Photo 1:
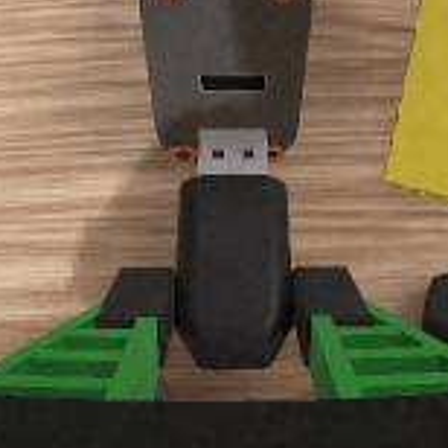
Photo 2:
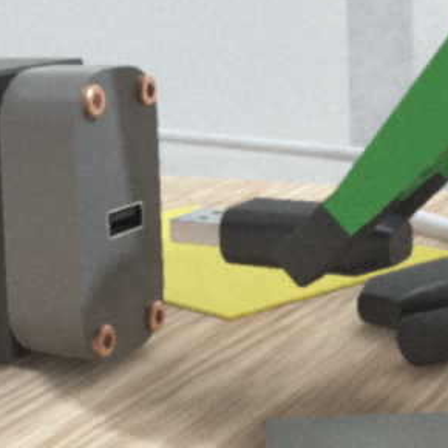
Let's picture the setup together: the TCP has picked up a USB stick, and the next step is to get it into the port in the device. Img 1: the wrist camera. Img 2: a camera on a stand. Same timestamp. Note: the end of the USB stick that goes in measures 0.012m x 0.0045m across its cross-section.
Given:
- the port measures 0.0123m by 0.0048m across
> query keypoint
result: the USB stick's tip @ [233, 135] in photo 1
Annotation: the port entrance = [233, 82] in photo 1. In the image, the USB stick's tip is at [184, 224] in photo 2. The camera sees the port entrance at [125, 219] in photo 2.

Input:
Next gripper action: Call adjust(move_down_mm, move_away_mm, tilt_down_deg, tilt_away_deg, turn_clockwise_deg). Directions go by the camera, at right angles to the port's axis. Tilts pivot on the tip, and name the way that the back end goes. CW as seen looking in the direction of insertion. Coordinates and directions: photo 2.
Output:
adjust(0.1, 0.0, 0, 0, 0)
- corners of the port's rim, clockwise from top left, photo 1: [200, 73], [265, 73], [264, 90], [201, 90]
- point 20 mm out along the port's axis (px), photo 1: [233, 166]
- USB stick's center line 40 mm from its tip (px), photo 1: [234, 345]
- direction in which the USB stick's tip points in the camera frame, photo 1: [-0.03, -0.85, 0.52]
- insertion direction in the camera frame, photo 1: [-0.03, -0.85, 0.52]
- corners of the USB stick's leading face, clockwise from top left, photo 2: [168, 218], [199, 207], [200, 230], [169, 242]
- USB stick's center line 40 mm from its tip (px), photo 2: [385, 242]
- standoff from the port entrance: 13.4 mm
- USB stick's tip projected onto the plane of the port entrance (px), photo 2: [125, 219]
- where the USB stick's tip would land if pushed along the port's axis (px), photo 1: [233, 81]
